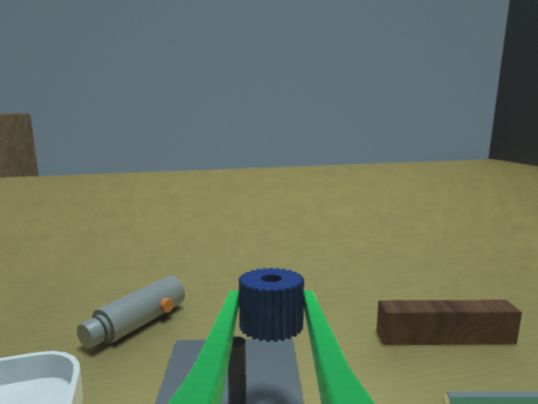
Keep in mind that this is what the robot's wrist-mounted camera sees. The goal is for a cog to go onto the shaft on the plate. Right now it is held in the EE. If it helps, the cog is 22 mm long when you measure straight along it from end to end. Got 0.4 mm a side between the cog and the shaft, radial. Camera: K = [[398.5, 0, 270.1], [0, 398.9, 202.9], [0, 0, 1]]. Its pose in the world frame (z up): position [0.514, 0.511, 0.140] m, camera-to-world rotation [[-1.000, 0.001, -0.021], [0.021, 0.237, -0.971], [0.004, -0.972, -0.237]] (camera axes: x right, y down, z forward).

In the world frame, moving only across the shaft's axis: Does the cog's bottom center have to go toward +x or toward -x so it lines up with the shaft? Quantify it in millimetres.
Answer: 15 mm +x
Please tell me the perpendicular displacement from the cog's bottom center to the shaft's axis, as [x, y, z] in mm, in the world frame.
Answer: [15.5, -0.1, 0.0]
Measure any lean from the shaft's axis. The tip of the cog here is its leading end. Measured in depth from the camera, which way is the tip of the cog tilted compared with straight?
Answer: Toward the camera
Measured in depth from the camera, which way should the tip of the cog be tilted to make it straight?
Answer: Away from the camera
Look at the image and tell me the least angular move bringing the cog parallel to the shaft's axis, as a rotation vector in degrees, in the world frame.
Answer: [-4, 0, 0]
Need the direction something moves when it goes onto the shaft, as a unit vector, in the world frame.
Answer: [0.00, 0.00, -1.00]
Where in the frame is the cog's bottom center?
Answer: x=271, y=325
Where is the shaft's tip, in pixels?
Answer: x=236, y=341
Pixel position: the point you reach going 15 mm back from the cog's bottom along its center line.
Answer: x=271, y=293
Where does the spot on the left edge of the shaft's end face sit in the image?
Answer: x=226, y=341
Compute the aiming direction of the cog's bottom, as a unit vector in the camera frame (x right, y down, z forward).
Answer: [0.00, 0.99, 0.17]
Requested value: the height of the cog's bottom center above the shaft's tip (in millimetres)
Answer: 8
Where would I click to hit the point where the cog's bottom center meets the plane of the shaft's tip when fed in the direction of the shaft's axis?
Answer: x=271, y=341
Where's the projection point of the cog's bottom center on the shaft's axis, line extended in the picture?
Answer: x=236, y=325
